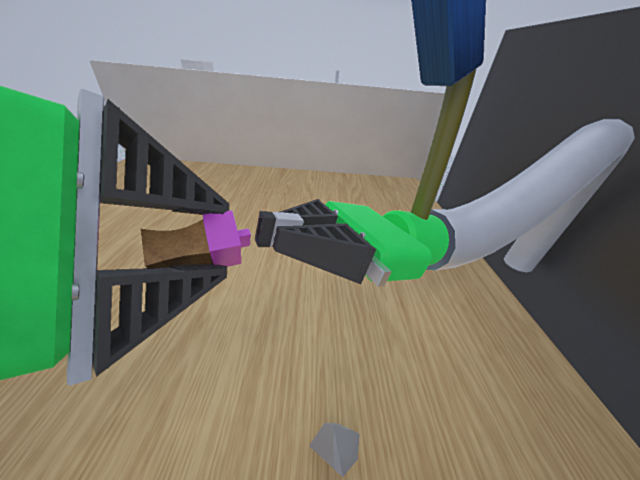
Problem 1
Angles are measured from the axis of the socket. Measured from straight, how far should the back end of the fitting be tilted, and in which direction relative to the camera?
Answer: 7°, toward the camera
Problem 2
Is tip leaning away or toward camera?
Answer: toward
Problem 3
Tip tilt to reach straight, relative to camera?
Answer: 7° away from the camera.
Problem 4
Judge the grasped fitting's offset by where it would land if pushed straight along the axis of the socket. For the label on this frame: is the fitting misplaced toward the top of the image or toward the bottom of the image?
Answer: Bottom
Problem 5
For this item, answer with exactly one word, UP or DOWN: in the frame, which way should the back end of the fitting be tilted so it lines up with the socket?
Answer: UP
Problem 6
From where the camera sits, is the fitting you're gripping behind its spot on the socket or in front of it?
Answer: In front
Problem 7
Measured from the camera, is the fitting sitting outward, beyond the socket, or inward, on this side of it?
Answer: Inward
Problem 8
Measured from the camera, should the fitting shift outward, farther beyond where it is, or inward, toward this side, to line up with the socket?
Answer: Outward
